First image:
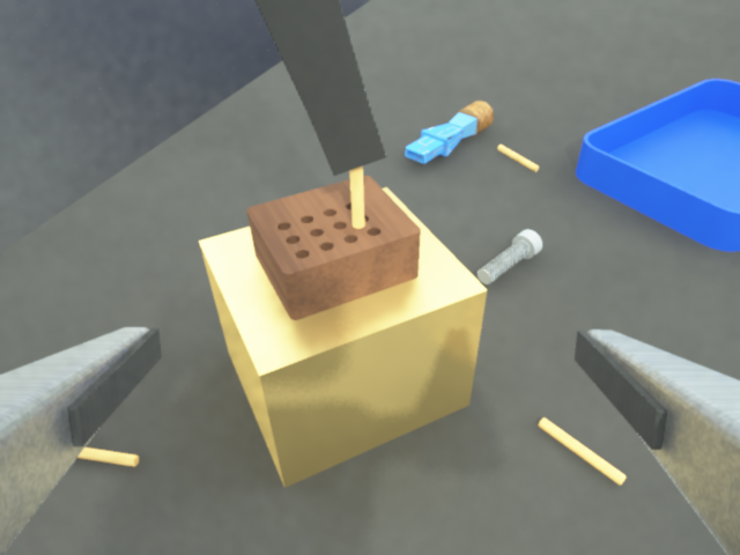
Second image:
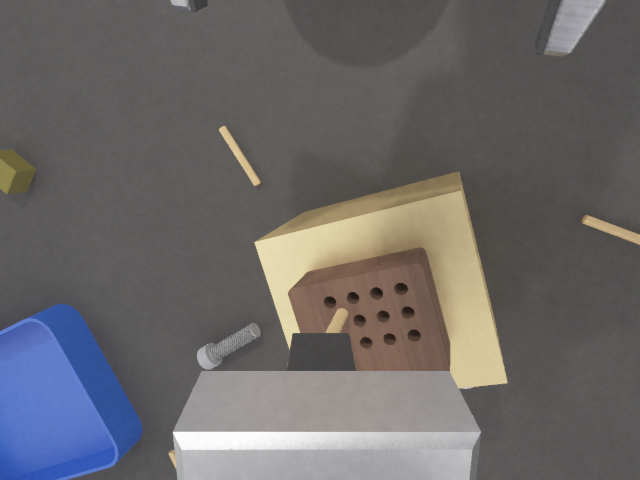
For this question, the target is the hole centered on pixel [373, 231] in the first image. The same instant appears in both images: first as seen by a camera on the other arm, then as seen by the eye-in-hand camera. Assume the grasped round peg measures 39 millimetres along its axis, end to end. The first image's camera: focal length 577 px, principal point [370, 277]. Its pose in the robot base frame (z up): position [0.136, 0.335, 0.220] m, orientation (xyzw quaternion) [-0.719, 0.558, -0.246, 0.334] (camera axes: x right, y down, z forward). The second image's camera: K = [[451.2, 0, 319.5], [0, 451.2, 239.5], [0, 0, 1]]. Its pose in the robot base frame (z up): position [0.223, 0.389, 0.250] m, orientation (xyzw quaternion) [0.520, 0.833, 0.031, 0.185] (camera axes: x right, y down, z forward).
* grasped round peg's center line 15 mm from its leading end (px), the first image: [357, 189]
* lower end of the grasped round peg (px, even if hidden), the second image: [342, 313]
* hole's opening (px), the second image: [330, 302]
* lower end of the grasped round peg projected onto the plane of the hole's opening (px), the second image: [342, 312]
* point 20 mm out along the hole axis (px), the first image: [372, 184]
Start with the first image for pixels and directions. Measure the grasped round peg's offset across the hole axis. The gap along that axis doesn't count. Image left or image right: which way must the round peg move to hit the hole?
Image right
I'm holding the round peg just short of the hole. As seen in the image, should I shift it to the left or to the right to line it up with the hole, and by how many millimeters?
To the right, 5.5 mm
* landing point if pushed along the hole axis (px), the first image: [358, 227]
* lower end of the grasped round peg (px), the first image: [358, 226]
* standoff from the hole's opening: 0.5 mm
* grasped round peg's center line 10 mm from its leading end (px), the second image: [335, 326]
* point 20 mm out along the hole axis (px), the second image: [315, 324]
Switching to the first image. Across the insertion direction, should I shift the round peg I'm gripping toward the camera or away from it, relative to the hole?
I should shift it toward the camera.
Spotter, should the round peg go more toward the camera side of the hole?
Yes
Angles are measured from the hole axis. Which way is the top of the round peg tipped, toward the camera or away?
away
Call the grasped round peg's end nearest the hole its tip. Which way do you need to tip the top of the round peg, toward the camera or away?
toward
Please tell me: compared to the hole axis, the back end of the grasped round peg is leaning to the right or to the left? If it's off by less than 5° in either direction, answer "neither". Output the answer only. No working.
neither
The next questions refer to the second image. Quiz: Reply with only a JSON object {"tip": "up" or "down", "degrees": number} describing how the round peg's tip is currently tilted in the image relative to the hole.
{"tip": "up", "degrees": 5.0}
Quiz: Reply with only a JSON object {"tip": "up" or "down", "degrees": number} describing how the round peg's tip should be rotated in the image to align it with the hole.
{"tip": "down", "degrees": 5.0}
